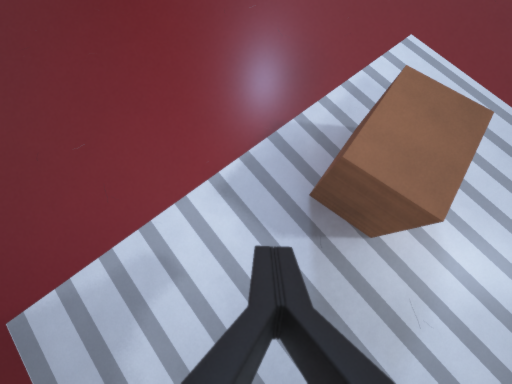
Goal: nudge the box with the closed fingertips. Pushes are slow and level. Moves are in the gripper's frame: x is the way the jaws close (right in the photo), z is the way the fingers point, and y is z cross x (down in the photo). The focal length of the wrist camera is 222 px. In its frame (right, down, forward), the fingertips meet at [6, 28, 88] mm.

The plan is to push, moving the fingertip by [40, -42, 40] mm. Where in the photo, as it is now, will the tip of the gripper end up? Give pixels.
[354, 139]

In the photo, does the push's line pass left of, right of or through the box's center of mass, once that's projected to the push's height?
Left of it

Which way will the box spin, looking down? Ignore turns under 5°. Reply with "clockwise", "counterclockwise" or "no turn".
clockwise

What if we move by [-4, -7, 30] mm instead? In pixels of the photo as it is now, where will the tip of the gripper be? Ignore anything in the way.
[260, 208]

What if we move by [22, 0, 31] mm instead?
[308, 222]
